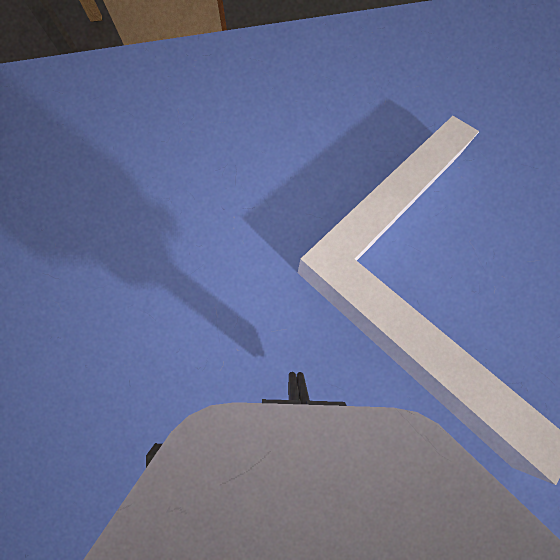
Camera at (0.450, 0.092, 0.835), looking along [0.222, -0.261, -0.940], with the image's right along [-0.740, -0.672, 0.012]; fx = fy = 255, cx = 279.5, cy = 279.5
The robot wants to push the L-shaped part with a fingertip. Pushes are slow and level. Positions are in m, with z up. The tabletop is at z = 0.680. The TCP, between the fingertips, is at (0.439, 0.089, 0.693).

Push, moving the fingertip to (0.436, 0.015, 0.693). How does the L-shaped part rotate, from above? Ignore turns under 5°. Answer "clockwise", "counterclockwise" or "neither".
neither

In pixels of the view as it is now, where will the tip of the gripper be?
(381, 285)
